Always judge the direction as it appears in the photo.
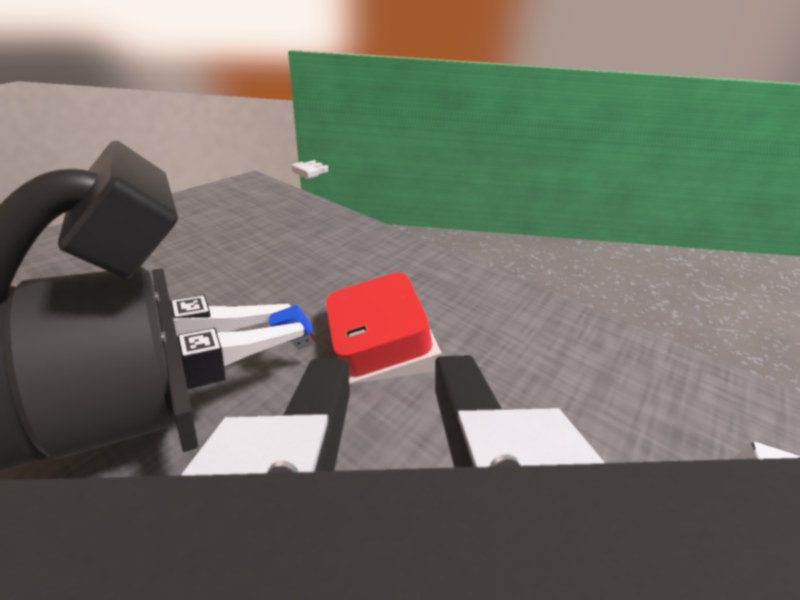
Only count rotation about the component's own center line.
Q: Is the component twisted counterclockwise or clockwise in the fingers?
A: Clockwise
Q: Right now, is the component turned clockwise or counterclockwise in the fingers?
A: Clockwise
